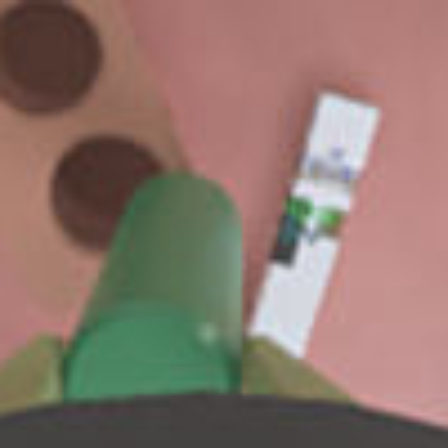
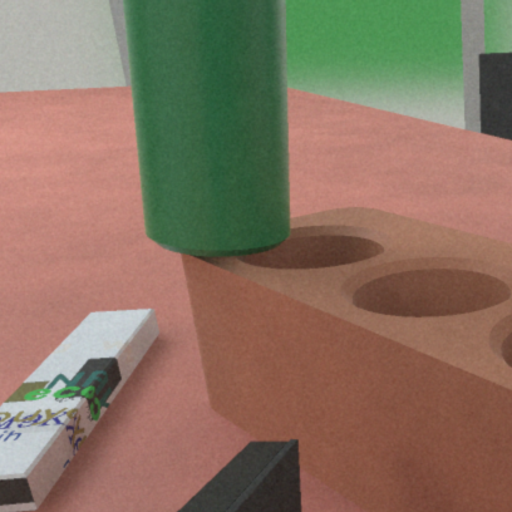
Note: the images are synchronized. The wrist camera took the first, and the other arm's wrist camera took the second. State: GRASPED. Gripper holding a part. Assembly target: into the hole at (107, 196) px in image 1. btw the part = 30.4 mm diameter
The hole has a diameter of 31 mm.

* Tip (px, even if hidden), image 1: (182, 226)
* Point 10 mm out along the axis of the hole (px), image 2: (309, 201)
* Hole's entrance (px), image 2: (315, 245)

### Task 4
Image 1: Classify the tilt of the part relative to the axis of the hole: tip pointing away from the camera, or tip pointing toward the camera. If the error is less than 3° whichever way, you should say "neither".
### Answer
neither
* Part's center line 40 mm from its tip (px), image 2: (209, 51)

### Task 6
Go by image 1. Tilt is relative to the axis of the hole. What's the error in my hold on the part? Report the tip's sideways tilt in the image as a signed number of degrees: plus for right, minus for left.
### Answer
6°

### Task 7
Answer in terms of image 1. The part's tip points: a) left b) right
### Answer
b

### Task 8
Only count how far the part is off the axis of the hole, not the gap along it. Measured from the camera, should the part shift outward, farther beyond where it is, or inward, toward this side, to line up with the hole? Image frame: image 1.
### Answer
Inward
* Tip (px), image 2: (220, 239)
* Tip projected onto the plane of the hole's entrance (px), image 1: (182, 225)
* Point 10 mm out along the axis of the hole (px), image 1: (106, 205)
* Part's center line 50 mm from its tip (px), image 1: (169, 287)
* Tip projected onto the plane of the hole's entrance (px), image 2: (221, 246)
